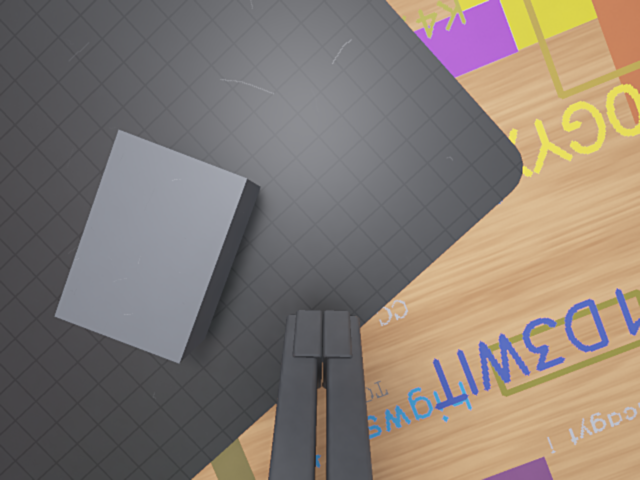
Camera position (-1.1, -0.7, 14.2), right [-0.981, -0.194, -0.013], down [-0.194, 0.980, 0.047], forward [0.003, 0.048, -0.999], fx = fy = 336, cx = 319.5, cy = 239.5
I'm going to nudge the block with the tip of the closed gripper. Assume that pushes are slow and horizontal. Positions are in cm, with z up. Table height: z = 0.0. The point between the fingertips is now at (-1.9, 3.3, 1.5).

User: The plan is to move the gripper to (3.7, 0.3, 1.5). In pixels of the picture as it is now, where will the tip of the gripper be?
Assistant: (195, 224)

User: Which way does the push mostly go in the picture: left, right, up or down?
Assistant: left

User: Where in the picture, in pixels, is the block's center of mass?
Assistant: (166, 246)

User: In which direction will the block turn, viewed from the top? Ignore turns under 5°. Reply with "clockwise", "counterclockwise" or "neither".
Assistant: counterclockwise
